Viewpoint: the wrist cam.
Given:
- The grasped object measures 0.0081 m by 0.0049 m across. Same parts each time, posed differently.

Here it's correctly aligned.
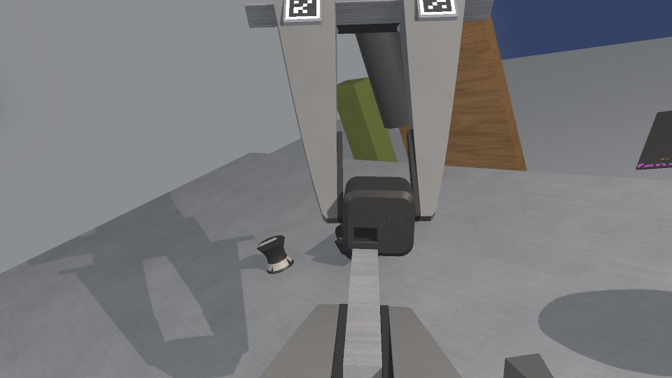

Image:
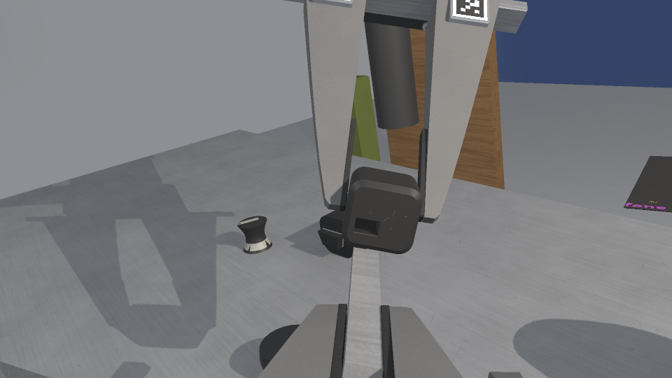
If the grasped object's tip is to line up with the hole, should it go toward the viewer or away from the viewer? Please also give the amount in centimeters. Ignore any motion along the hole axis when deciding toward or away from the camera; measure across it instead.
Toward, 0.43 cm
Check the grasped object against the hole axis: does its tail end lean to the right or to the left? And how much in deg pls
0°
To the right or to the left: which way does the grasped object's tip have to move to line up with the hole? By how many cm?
Right, 0.03 cm
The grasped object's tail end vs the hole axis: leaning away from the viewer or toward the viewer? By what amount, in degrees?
0°
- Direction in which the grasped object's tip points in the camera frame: [0.06, -0.27, 0.96]

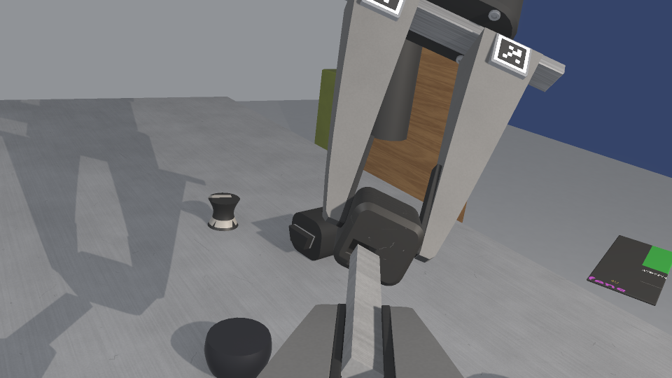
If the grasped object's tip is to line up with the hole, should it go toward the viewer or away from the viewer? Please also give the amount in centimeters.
Away, 0.10 cm
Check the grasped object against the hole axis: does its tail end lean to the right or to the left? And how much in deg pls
0°
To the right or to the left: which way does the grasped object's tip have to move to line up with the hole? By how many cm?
Left, 0.13 cm
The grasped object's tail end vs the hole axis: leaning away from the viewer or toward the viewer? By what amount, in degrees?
0°
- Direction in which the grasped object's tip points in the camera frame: [0.06, -0.27, 0.96]

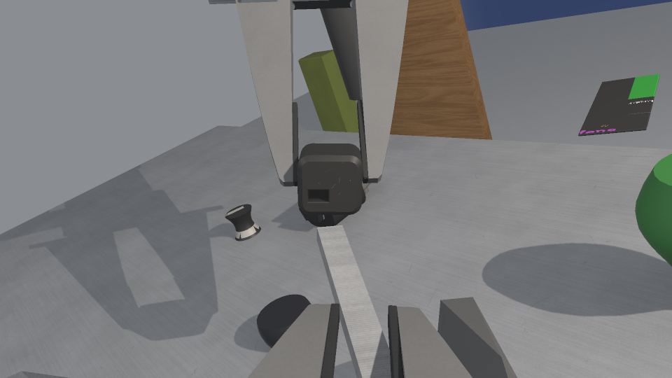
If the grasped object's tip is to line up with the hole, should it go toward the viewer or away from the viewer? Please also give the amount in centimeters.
Away, 0.36 cm
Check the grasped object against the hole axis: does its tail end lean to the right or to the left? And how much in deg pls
Right, 12°
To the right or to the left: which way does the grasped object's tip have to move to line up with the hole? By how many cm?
Left, 0.50 cm
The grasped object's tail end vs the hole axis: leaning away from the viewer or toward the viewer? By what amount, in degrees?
Away, 10°
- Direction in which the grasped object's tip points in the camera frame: [-0.19, -0.48, 0.86]
